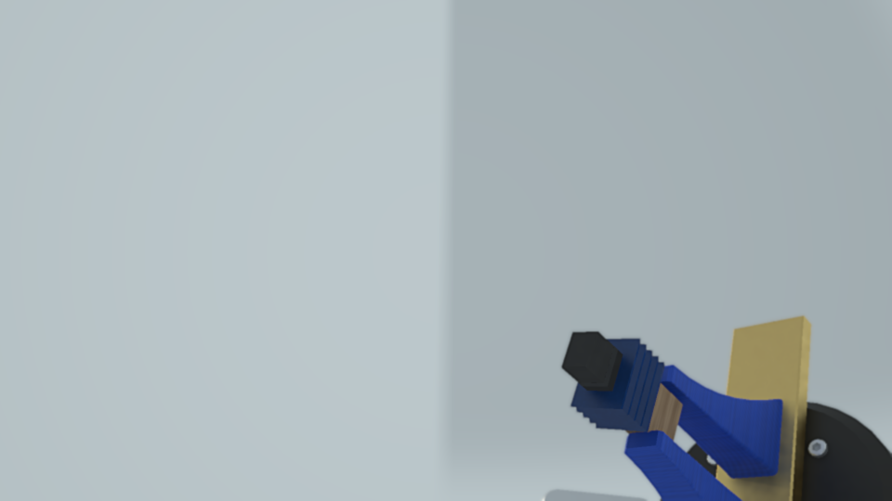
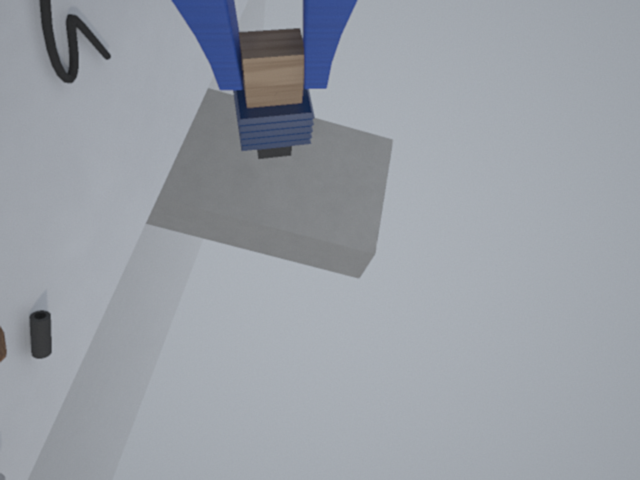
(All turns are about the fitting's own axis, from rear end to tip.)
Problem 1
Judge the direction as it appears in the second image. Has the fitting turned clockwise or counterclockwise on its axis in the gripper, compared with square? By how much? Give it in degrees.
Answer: Counterclockwise, 8°
